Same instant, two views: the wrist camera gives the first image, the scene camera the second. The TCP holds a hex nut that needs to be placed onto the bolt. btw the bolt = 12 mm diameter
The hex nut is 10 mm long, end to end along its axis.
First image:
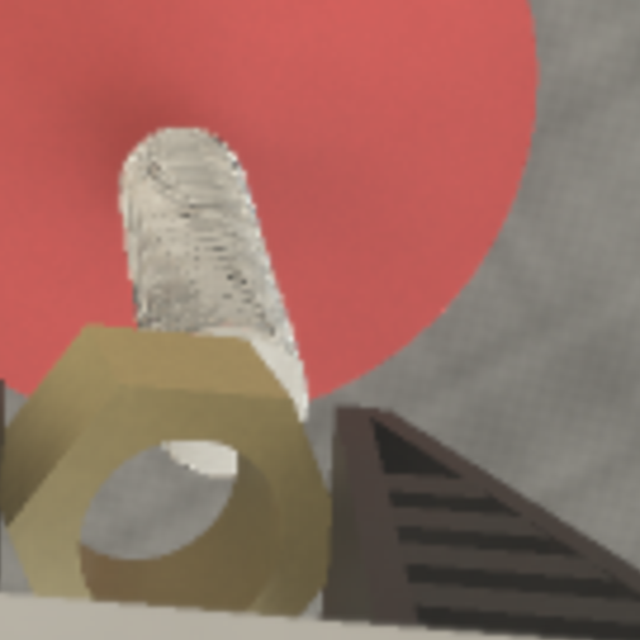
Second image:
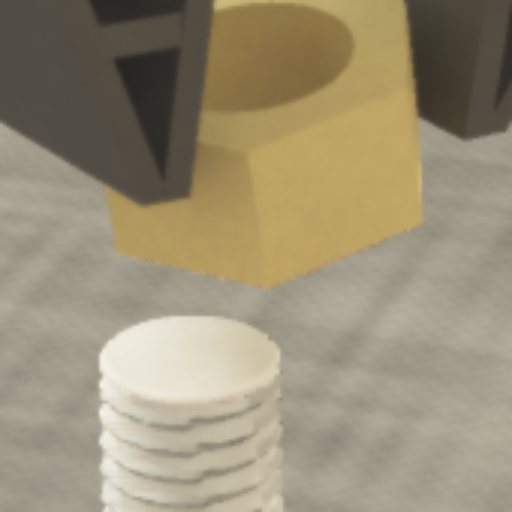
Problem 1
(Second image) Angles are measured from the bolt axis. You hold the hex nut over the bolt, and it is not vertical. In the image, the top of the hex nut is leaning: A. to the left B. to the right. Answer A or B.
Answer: A
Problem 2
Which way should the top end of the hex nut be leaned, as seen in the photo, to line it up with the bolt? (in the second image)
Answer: Right
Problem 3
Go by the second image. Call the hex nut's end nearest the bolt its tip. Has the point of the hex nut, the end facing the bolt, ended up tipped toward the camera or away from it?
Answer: Away from it
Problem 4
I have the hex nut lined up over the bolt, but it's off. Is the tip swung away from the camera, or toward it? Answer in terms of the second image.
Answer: Away from the camera.
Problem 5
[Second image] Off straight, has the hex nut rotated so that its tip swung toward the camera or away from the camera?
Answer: Away from the camera
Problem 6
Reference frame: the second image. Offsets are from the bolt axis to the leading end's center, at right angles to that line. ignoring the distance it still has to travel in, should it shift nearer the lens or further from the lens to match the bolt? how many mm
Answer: nearer the lens, 3.9 mm
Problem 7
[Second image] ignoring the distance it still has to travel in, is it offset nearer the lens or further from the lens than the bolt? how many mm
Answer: further from the lens, 3.9 mm
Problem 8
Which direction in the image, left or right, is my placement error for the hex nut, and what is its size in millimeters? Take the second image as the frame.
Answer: Right, 5.3 mm
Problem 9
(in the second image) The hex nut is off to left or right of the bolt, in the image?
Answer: Right
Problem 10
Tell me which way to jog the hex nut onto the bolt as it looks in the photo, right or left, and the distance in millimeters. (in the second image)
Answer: Left, 5.3 millimeters
